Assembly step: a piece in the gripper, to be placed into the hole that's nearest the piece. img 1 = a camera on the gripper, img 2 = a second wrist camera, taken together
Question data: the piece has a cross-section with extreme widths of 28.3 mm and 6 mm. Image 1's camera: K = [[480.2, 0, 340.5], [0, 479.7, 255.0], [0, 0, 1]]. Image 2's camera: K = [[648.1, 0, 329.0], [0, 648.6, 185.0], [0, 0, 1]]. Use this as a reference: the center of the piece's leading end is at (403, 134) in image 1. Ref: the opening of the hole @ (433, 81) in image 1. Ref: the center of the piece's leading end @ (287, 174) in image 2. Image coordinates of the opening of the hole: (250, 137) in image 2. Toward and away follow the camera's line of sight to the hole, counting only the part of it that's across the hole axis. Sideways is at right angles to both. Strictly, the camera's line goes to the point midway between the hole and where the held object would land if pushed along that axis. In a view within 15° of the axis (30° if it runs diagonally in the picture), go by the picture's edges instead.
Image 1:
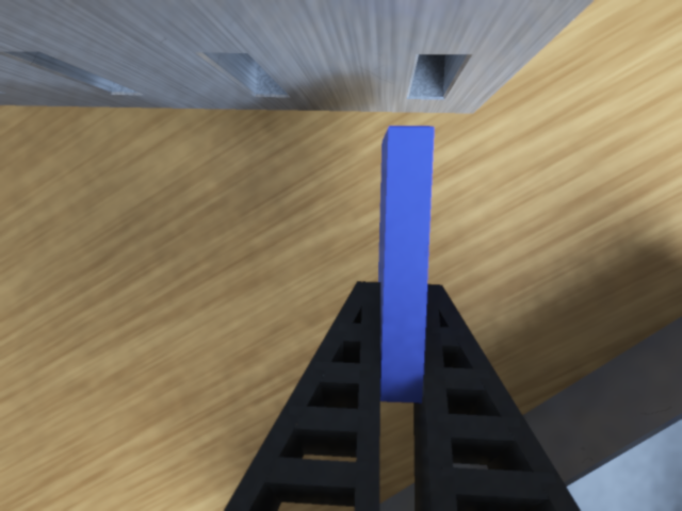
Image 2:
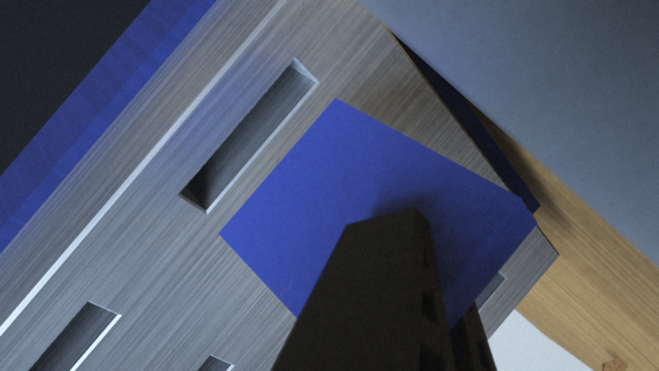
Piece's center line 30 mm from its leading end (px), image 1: (397, 314)
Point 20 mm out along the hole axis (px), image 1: (426, 207)
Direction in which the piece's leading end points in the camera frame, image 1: [0.01, -0.99, -0.17]
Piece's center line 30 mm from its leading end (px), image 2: (405, 265)
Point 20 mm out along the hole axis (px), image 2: (311, 191)
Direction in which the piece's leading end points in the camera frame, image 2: [-0.55, -0.40, 0.74]
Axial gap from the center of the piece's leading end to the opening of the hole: 8.3 mm
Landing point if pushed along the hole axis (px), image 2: (264, 153)
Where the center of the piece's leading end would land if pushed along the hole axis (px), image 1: (405, 79)

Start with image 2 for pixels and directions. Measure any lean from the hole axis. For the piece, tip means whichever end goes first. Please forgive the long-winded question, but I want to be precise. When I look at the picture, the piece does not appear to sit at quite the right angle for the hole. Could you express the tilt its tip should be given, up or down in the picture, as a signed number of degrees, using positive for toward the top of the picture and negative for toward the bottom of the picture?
+3°

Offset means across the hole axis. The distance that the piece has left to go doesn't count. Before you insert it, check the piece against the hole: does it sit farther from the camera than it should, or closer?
Farther

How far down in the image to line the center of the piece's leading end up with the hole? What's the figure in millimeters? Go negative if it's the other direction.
-0.4
